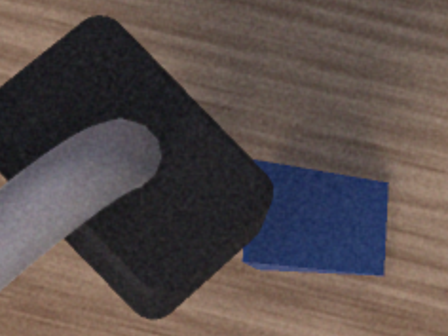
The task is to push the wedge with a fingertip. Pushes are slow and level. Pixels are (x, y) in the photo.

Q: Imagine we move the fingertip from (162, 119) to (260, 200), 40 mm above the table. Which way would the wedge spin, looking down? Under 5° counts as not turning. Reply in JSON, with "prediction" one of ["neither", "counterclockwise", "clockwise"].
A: {"prediction": "neither"}
